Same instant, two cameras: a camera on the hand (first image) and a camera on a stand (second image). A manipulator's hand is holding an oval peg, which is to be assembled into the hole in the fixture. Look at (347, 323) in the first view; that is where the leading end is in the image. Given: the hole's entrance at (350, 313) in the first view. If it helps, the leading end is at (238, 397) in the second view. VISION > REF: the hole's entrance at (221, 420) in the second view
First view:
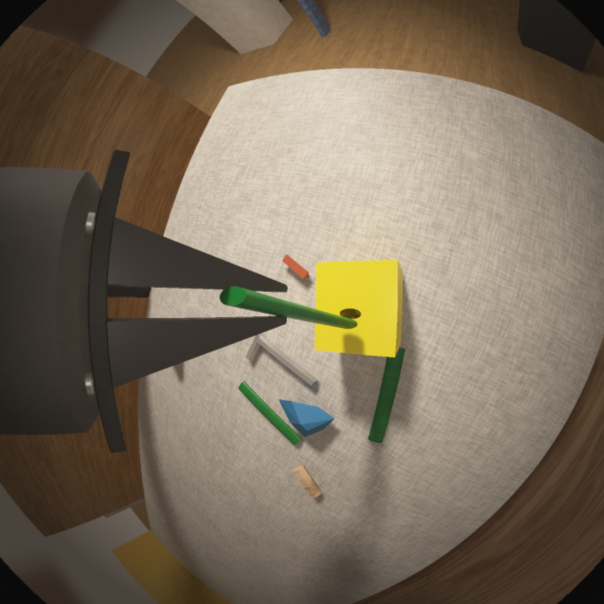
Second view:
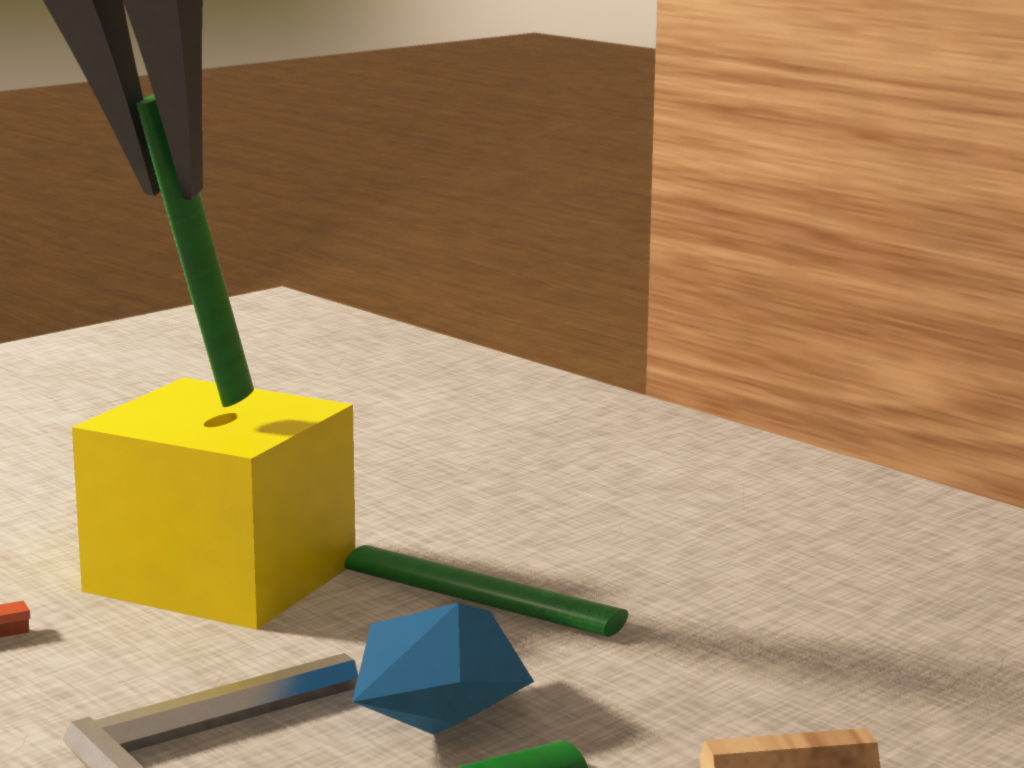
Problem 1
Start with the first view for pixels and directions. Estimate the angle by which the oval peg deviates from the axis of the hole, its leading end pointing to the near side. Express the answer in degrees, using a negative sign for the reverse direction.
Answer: 6.4
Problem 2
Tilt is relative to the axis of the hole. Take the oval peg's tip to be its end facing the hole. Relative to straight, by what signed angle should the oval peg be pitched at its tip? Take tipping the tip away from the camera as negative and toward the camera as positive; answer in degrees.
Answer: -6.4°
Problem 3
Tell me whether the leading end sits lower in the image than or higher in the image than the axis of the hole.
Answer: lower
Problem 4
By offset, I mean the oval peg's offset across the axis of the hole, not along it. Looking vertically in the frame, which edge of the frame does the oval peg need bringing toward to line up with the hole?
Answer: The top edge
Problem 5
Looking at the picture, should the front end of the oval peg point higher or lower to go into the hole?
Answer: higher
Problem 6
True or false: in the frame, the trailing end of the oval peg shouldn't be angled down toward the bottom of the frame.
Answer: False
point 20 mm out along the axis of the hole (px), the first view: (341, 315)
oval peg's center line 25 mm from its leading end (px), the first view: (328, 319)
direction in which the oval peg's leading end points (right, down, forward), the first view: [0.57, 0.17, 0.80]
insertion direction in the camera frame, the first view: [0.45, 0.01, 0.89]
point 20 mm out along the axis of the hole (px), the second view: (218, 355)
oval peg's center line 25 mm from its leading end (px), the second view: (216, 318)
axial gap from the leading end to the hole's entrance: 7.9 mm
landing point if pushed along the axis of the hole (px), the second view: (239, 422)
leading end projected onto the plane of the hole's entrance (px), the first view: (350, 322)
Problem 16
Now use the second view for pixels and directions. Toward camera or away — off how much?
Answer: 3.1 mm toward the camera.
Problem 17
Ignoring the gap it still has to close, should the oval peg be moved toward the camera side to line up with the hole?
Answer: No
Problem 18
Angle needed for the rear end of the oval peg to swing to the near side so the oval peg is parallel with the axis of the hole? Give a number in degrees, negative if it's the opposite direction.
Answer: -2.1
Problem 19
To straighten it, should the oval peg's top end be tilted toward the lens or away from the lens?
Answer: Away from the lens, 2.1 degrees.
